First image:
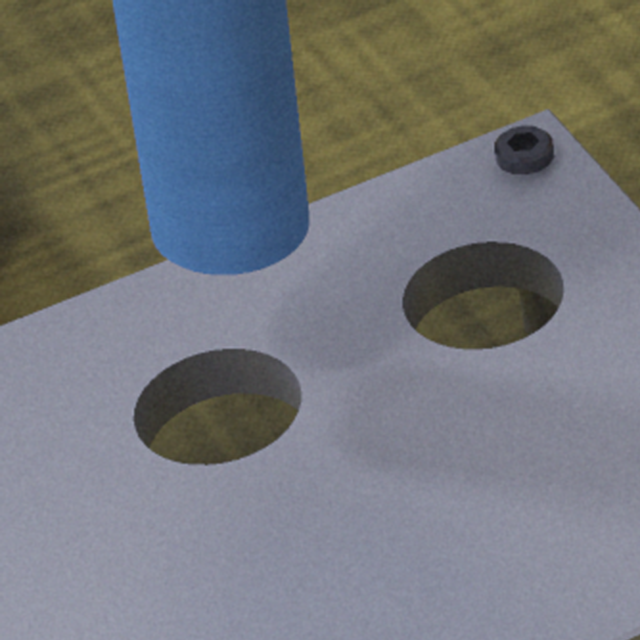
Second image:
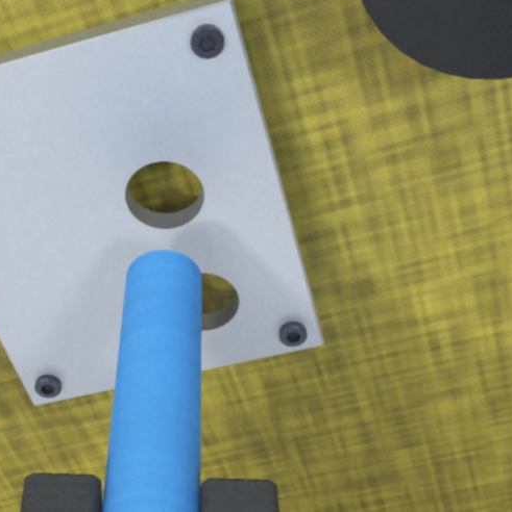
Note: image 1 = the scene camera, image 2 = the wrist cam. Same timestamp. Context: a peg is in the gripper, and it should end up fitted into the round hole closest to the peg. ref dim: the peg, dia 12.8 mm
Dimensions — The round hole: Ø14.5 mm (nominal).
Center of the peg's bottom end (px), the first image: (230, 223)
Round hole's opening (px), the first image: (217, 405)
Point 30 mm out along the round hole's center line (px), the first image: (141, 128)
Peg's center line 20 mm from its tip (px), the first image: (202, 19)
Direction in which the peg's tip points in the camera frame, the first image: [-0.04, 0.69, 0.73]
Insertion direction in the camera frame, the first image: [0.05, 0.68, 0.73]
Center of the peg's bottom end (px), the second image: (164, 278)
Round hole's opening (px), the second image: (164, 196)
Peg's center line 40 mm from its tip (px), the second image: (153, 476)
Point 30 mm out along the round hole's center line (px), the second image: (160, 296)
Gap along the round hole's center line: 19 mm
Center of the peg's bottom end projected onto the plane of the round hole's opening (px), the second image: (166, 218)
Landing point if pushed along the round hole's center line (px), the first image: (272, 391)

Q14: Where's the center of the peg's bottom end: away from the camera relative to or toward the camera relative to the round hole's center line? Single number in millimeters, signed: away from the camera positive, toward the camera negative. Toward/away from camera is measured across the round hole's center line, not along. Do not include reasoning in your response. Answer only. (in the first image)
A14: 0

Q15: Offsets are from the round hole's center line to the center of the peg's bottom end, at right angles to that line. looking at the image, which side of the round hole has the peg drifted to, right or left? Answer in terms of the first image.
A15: right

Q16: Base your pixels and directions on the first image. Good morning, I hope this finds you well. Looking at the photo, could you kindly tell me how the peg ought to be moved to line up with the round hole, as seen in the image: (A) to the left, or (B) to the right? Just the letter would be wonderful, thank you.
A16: A

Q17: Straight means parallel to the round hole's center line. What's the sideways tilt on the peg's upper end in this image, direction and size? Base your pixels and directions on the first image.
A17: Right, 4.8°

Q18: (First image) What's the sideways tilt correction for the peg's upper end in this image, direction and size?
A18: Left, 4.8°
